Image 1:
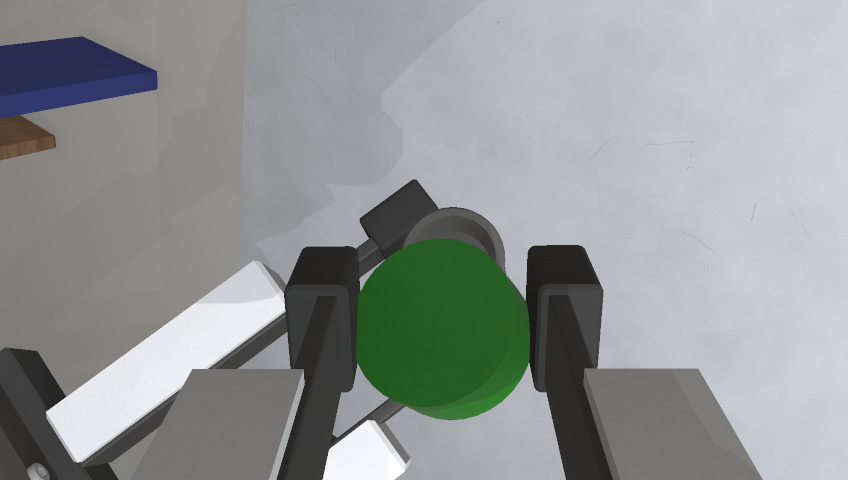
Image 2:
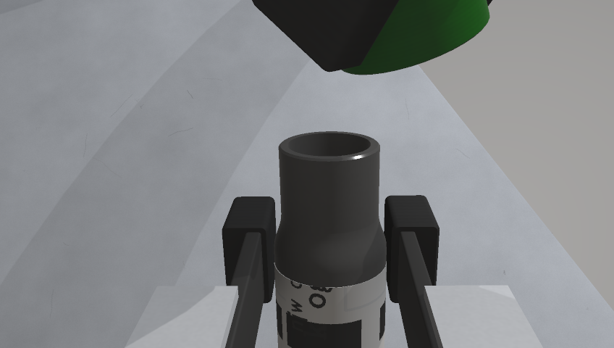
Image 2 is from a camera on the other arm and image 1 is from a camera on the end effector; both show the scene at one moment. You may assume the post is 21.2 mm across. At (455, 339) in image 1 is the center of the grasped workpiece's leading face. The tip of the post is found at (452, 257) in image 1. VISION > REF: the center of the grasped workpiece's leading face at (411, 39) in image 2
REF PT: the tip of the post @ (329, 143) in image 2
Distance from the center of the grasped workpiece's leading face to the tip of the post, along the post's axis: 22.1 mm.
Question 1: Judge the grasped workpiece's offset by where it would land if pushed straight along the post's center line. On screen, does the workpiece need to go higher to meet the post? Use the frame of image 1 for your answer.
Yes
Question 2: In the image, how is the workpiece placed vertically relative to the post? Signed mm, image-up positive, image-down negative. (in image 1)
-18.3 mm
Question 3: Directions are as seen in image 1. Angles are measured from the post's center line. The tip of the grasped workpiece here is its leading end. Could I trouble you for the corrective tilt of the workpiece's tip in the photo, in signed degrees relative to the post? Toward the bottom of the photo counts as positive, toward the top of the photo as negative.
-10.0°
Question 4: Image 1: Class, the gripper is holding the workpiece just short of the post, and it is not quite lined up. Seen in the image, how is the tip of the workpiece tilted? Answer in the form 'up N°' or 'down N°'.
down 10.0°
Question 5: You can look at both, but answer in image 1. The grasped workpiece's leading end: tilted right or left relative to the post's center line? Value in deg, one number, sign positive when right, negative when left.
+18.8
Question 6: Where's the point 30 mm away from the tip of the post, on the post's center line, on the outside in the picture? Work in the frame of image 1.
(454, 223)
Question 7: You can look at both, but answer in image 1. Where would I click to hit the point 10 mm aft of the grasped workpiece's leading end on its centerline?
(435, 323)
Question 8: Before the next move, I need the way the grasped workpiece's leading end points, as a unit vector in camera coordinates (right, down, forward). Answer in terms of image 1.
[0.35, 0.36, 0.87]
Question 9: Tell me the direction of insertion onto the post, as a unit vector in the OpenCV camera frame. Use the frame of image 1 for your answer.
[0.03, 0.21, 0.98]
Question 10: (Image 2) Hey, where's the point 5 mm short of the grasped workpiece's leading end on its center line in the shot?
(403, 12)
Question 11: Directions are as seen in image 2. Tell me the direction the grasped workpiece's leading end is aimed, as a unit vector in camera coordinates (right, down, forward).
[0.36, 0.82, 0.44]
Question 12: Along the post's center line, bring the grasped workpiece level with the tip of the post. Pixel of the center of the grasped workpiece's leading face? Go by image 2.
(406, 159)
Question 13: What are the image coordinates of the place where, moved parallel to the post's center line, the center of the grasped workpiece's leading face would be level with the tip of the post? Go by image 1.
(453, 348)
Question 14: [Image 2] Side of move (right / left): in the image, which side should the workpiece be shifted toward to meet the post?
Left
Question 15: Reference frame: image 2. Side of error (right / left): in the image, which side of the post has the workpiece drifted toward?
Right
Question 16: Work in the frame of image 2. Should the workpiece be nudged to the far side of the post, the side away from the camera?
Yes
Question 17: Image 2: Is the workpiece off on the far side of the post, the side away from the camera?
No
